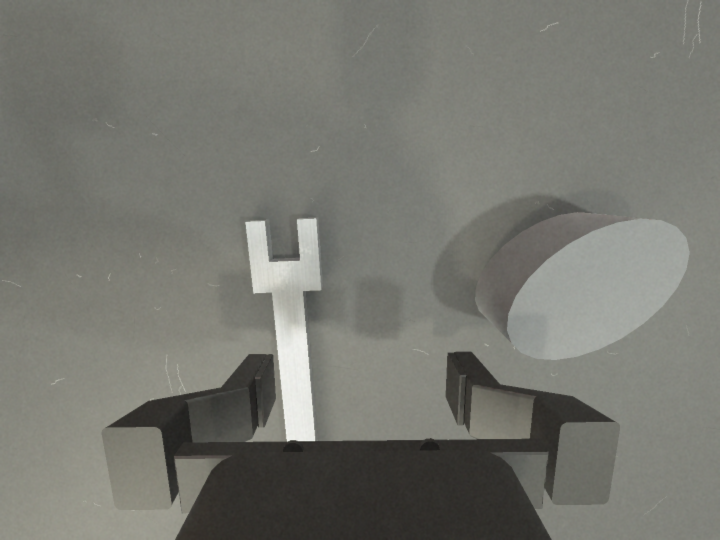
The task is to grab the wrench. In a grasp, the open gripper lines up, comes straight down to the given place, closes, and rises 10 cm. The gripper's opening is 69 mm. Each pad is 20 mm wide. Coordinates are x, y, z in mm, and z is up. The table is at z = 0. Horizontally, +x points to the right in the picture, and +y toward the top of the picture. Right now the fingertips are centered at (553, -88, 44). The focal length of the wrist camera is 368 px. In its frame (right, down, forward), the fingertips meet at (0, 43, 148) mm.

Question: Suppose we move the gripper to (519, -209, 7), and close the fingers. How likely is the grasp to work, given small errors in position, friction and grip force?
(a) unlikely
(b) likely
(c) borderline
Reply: c
